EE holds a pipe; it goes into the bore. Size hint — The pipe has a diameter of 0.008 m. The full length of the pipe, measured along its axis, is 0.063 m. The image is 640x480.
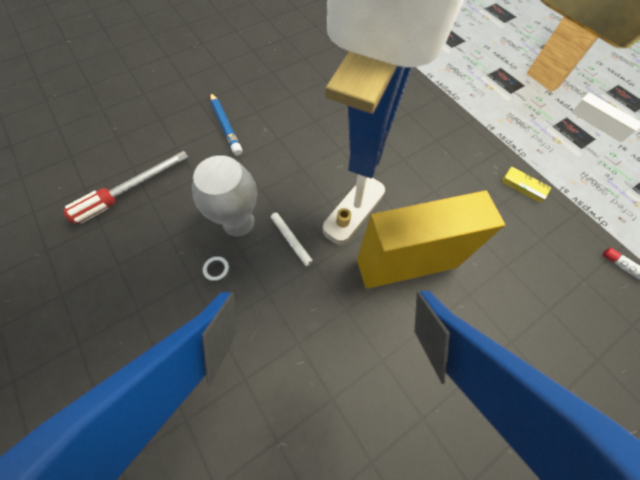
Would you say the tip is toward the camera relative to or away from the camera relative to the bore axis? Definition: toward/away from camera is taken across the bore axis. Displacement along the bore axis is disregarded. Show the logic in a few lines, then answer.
Tip at [357, 205], bore at [344, 214]
Gap along the axis ≈ 8.4 mm
Pushed straight in, it lands at [356, 209]
Its miss has a component of 6.6 px away from the camera
Scale that way ≈ 0.9 px/mm
Offset = 6.6 / 0.9 = 7.3 mm
Answer: away
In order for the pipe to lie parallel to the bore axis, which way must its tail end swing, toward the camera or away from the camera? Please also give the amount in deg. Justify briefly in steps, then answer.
Tip at [357, 205]
30 mm back along its center line: [361, 184]
If it were straight, that would be at [361, 186]
The difference has a component of 2.0 px away from the camera
At about 0.96 px/mm, that's 2.0 / 0.96 = 2.1 mm
Its tail end leans asin(2.1 / 30) = 4° that way, so its tip points toward the camera
Answer: toward, 4 deg
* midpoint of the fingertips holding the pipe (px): [364, 165]
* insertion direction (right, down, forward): [-0.02, 0.44, 0.90]
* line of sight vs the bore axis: 30 deg
